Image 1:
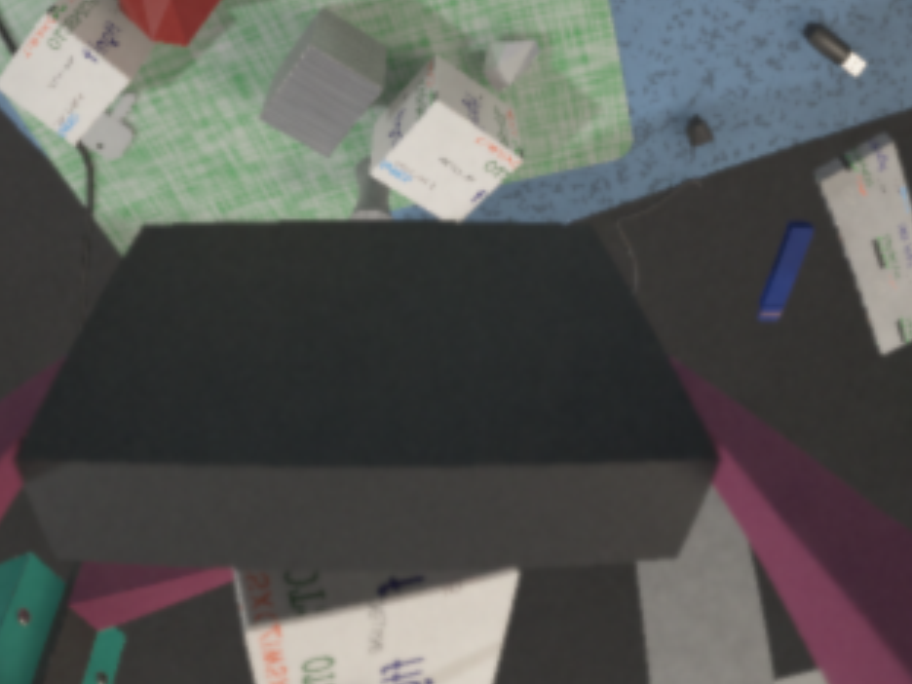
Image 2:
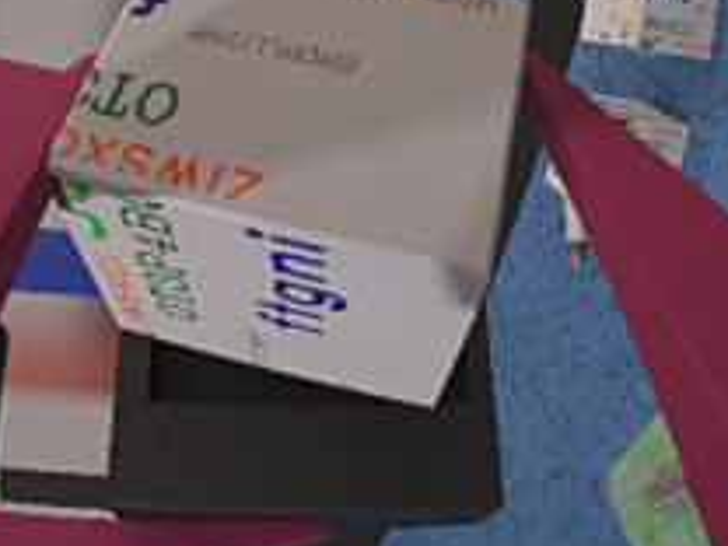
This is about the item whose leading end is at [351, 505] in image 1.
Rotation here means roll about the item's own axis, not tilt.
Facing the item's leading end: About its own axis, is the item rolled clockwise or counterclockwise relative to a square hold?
counterclockwise
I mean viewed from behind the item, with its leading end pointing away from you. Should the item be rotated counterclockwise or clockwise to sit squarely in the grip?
counterclockwise
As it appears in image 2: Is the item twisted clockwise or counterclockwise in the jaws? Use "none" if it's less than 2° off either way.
clockwise
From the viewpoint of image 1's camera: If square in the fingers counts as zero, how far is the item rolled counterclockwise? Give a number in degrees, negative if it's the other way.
15
